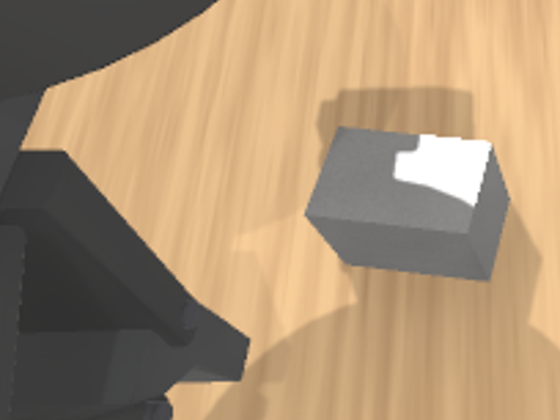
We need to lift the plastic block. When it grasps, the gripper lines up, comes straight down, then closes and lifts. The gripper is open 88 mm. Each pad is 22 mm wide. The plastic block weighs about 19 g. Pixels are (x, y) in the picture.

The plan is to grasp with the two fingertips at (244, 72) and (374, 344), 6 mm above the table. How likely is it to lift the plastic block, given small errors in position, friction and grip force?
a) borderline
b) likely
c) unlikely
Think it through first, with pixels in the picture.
Way in: clear.
The fingers overlap it by 21 mm from their tips.
They meet a corner or a slope.
That's too steep for friction to hold.
Answer: c
